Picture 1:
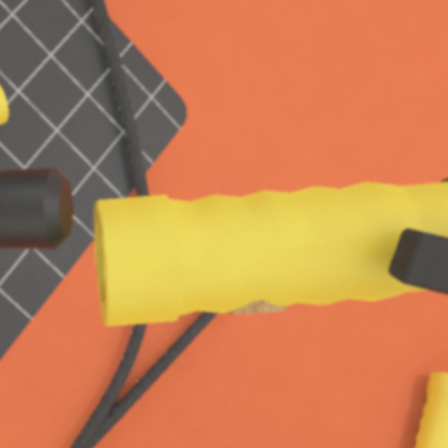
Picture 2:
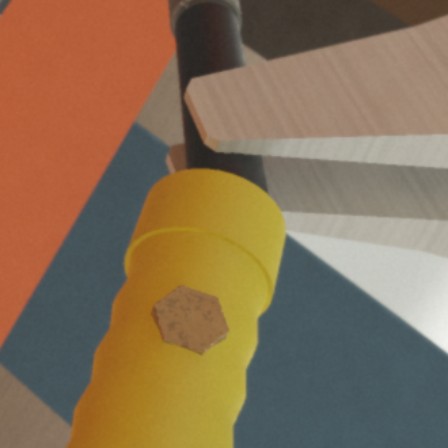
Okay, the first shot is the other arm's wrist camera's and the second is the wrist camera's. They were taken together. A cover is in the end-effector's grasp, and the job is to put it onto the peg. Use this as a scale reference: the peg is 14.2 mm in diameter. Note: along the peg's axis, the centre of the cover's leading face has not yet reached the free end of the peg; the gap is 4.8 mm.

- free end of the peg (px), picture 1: (66, 208)
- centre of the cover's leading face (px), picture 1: (99, 263)
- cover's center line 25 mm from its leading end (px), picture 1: (239, 252)
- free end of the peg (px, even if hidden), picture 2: (234, 242)
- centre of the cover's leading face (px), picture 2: (214, 219)
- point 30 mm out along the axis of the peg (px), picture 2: (254, 391)
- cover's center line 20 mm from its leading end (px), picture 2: (185, 319)
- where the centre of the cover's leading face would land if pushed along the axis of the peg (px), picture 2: (212, 198)
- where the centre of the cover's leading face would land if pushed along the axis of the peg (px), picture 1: (74, 263)

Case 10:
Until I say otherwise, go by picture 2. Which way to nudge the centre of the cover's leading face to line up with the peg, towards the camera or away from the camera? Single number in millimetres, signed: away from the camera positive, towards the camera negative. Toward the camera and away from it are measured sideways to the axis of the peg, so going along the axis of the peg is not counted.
11

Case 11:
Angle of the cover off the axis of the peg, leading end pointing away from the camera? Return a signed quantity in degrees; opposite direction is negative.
0

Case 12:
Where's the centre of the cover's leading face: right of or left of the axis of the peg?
left

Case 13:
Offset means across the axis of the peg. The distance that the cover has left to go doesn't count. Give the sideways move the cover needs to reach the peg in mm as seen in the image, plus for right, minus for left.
+3 mm

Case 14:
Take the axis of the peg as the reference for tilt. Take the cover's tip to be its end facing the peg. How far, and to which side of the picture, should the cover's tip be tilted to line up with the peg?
17° to the left

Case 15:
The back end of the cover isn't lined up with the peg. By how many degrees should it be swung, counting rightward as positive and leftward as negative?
+17°

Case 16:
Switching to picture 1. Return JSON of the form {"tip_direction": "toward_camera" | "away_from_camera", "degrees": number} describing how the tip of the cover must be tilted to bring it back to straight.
{"tip_direction": "away_from_camera", "degrees": 16}

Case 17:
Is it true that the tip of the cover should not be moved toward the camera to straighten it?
Yes

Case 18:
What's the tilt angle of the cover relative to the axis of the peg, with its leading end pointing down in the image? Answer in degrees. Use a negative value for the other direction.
5

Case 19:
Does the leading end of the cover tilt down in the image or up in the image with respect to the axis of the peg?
down
